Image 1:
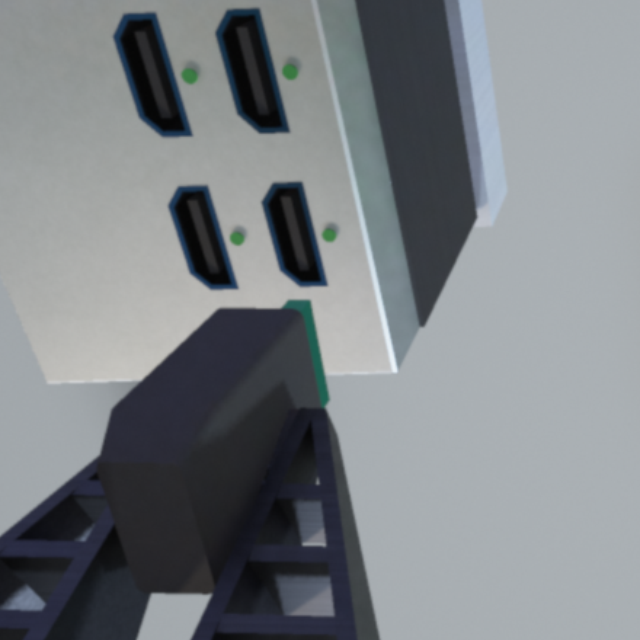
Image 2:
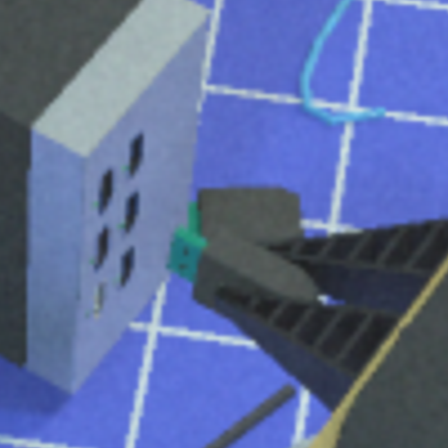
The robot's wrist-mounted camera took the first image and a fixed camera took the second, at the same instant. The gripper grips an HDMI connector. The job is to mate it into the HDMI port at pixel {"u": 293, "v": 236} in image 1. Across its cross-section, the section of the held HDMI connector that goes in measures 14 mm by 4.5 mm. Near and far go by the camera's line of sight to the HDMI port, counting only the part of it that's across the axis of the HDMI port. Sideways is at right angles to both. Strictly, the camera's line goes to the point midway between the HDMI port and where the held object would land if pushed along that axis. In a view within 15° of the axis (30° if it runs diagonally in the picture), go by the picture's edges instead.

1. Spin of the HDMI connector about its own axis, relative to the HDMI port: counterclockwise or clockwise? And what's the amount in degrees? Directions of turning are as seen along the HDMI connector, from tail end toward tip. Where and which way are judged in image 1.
clockwise, 2 degrees
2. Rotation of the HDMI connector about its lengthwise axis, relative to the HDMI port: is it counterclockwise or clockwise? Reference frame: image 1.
clockwise
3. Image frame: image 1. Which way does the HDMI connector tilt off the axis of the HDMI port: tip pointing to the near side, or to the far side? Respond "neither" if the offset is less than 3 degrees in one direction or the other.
neither
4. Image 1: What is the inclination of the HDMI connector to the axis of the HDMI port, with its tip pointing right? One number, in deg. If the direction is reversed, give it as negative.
3
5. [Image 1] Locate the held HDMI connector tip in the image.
(303, 350)
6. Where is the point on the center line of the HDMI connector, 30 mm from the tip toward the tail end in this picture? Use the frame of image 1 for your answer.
(196, 483)
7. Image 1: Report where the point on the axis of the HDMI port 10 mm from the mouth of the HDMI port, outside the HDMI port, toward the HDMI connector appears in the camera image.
(268, 264)
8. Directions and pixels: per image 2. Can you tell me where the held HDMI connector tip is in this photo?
(174, 245)
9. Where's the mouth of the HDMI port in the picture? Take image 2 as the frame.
(106, 190)
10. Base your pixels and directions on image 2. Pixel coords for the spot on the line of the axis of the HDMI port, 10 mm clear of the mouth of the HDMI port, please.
(140, 208)
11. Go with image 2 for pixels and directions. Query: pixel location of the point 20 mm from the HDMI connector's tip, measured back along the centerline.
(244, 284)
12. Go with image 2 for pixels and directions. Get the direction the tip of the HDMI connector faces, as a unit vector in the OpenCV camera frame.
[-0.83, -0.51, 0.25]
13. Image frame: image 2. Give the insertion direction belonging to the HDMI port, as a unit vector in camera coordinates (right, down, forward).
[-0.82, -0.50, 0.29]
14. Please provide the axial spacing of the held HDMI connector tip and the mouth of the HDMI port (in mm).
25.0 mm
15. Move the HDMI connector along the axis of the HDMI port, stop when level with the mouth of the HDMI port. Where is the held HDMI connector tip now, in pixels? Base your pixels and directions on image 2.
(88, 198)
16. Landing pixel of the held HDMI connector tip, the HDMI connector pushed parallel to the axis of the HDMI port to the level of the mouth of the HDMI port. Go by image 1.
(359, 268)
